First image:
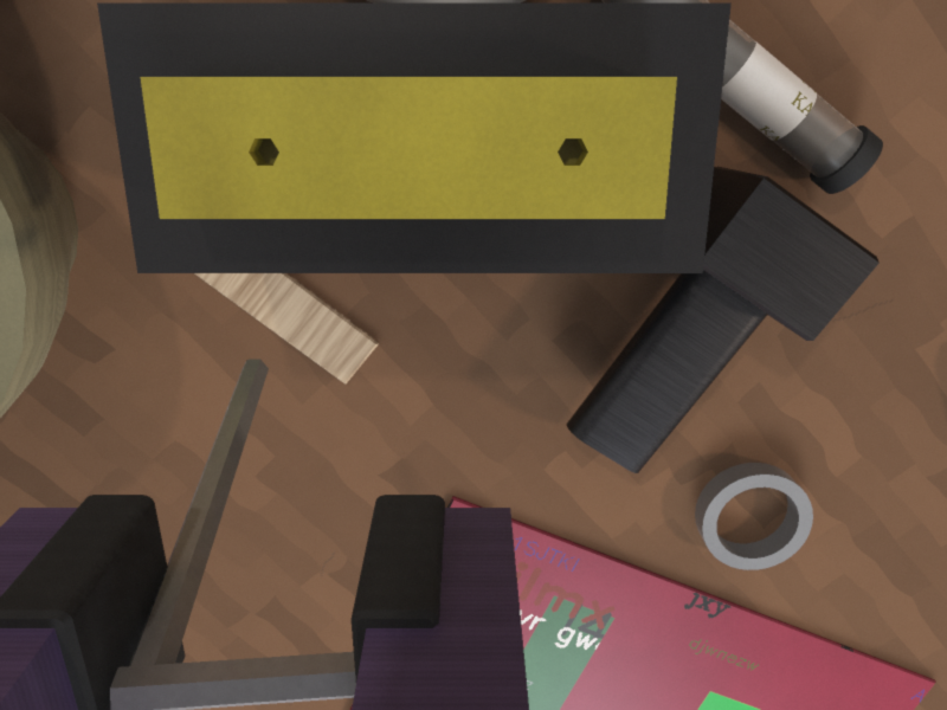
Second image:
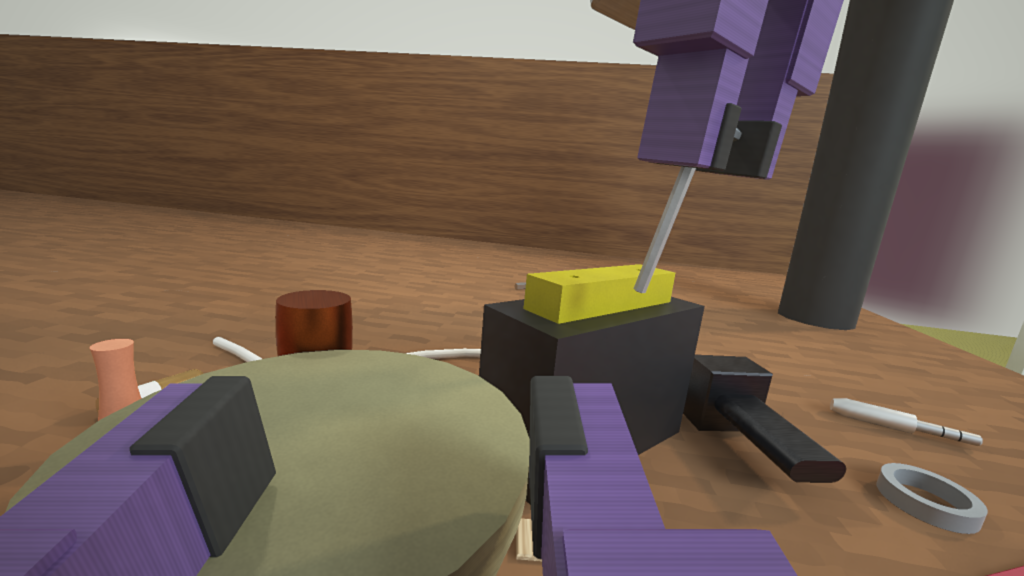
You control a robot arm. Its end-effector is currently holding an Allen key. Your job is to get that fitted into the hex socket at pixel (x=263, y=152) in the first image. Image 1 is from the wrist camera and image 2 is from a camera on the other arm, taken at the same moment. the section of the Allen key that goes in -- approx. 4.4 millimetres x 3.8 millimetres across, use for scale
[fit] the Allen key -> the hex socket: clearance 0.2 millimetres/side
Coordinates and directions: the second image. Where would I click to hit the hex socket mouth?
[574, 276]
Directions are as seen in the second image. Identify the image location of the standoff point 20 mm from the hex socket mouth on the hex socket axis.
[580, 230]
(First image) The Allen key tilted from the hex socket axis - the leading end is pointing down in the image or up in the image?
up
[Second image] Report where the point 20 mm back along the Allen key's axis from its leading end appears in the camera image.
[660, 239]
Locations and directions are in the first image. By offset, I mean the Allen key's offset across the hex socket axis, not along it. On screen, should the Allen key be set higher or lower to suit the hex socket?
higher
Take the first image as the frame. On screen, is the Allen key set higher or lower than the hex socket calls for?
lower
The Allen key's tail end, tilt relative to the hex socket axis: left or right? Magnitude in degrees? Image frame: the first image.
5° right
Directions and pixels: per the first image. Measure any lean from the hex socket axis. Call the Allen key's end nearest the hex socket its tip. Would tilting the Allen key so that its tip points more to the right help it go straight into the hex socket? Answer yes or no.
yes
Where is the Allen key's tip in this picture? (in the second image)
[639, 291]
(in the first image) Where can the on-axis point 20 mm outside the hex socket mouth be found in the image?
[221, 159]
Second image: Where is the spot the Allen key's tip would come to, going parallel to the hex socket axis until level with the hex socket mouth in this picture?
[637, 298]
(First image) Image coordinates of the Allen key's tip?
[255, 368]
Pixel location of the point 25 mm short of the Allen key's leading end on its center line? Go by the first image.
[223, 460]
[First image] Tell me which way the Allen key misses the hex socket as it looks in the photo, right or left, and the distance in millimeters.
Left, 4 millimeters
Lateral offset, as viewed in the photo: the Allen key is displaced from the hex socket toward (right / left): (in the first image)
Left
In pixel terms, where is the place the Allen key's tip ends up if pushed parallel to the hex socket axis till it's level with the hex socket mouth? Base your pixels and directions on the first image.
[260, 363]
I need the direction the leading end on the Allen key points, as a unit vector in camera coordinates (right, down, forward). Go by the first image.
[-0.08, -0.48, 0.87]
